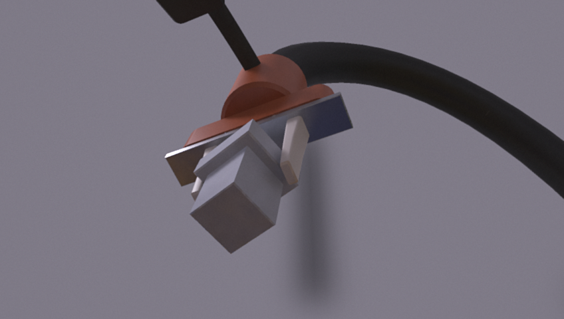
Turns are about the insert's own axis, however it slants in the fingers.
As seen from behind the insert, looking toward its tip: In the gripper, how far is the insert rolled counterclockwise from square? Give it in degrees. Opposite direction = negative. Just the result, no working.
-18
